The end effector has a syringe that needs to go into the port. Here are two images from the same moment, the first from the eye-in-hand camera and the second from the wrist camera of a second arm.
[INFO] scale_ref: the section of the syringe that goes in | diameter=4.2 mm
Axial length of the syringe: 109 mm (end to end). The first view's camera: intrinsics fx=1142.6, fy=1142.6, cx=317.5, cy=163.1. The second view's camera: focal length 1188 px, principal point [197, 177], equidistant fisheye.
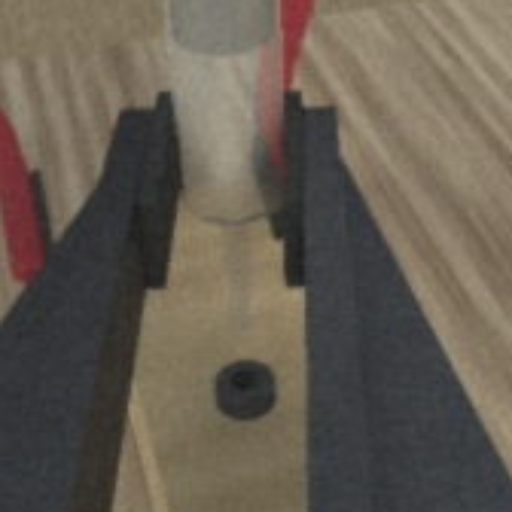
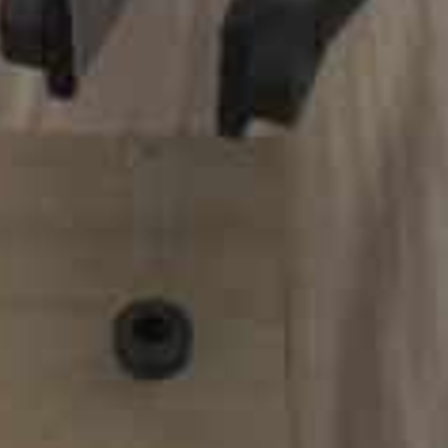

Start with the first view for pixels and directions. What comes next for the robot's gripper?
It's lined up and straight, so guide it straight in.
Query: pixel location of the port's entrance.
[244, 379]
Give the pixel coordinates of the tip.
[241, 324]
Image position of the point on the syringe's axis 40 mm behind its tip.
[227, 89]
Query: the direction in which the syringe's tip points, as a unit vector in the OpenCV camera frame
[0.01, 0.83, 0.56]
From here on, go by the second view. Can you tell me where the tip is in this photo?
[152, 266]
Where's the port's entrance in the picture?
[152, 328]
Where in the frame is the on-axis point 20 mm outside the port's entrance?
[151, 213]
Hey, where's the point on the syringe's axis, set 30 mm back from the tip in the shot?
[152, 57]
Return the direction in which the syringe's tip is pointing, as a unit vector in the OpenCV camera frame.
[-0.03, 0.69, 0.72]
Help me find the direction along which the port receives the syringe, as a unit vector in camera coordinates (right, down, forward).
[-0.03, 0.69, 0.73]
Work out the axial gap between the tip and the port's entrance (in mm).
11.3 mm
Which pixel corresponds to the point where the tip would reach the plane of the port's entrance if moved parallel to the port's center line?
[152, 327]
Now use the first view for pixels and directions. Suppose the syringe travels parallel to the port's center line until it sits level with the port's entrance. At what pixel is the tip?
[244, 379]
